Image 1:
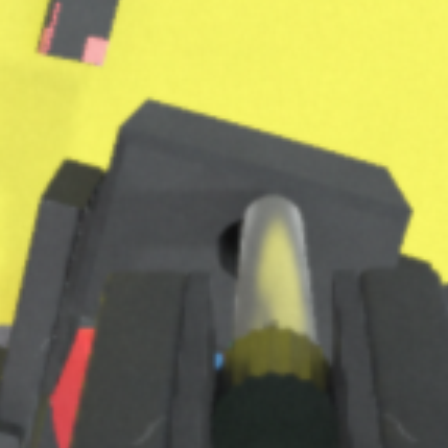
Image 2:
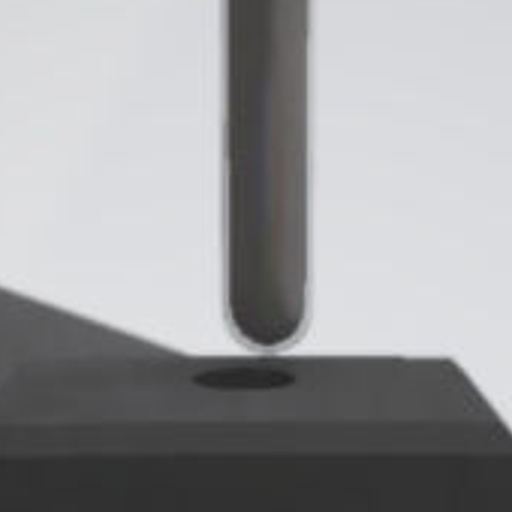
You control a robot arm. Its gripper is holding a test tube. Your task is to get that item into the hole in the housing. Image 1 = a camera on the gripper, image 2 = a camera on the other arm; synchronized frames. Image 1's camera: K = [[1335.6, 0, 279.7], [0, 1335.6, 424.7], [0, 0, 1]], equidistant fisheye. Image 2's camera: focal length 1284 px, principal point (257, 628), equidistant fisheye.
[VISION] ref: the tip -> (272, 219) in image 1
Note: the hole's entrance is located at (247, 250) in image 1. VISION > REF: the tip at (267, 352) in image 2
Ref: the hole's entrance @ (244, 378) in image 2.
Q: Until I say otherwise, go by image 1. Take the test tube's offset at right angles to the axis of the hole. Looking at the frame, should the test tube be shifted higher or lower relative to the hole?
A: Lower
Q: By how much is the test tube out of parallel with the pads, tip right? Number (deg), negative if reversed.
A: 0
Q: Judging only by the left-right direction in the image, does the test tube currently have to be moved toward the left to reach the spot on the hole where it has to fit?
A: Yes
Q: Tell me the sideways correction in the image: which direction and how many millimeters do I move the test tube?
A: Left, 4 mm
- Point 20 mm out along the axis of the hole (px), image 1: (245, 278)
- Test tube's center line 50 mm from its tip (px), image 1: (273, 294)
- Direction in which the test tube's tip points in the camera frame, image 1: [-0.01, -0.33, 0.95]
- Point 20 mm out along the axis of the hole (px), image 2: (243, 165)
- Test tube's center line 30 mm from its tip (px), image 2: (267, 45)
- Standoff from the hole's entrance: 1 mm
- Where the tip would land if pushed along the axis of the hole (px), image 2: (267, 365)
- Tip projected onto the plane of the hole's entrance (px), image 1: (272, 217)
